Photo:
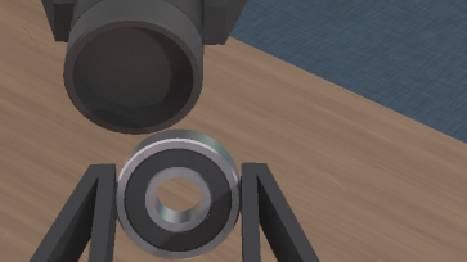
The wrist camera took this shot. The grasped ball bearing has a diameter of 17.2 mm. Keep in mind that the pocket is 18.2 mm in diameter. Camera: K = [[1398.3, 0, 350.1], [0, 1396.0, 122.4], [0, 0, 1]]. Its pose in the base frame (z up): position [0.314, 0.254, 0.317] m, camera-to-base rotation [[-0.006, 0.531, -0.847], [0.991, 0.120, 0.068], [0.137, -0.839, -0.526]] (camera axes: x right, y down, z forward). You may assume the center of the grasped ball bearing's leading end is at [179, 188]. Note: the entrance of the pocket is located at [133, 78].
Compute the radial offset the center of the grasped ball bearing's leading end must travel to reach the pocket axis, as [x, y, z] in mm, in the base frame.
[0.7, -7.7, 3.4]
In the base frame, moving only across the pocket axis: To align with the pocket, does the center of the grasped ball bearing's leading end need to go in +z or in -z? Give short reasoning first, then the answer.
Move right ≈ -7.7 mm, along [-0.09, 1.00, 0.01]
Move away from the camera ≈ -3.5 mm, along [-0.01, 0.01, -1.00]
z: -7.7 × 0.01 + -3.5 × -1.0 = 3.4 mm
=> +z
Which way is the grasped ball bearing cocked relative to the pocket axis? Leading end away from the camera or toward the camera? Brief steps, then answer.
Leading end at [179, 188]
10 mm back along its center line: [177, 207]
If it were straight, that would be at [177, 232]
The difference has a component of 21.7 px toward the camera
At about 5.96 px/mm, that's 21.7 / 5.96 = 3.6 mm
Its tail end leans asin(3.6 / 10) = 21° that way, so its leading end points away from the camera
=> Away
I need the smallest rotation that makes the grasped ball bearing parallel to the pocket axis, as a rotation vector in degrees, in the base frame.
[-2, 21, 2]
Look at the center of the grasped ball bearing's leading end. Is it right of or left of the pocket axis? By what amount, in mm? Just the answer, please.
7.7 mm right
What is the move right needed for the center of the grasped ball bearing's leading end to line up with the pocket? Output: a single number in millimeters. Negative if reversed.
-7.7
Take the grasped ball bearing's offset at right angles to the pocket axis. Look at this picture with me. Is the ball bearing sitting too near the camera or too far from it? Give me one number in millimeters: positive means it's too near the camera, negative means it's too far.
-3.5 mm
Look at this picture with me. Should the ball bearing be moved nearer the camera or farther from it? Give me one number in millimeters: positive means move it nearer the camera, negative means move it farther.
+3.5 mm
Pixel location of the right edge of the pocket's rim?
[193, 82]
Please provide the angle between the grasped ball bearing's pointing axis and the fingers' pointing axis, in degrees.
20
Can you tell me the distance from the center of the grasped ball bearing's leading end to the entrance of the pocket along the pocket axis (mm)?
22.9
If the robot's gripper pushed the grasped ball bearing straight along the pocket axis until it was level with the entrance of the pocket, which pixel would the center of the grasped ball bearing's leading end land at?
[182, 101]
